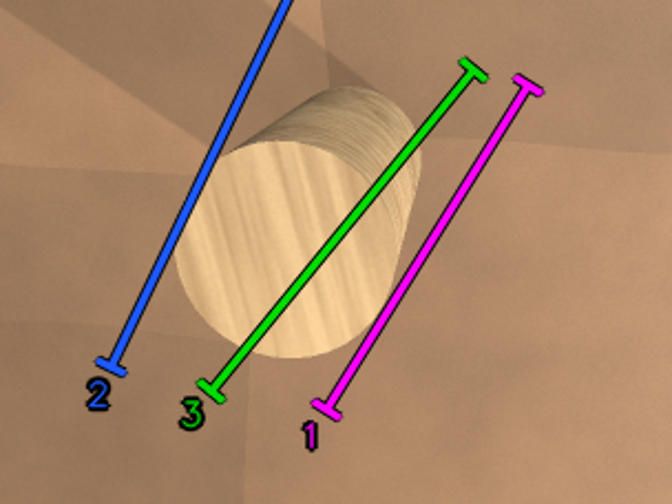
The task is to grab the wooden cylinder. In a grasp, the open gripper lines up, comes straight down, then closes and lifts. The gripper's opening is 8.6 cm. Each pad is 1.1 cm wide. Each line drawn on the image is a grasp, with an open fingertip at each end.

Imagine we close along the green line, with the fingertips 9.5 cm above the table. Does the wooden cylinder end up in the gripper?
Yes.
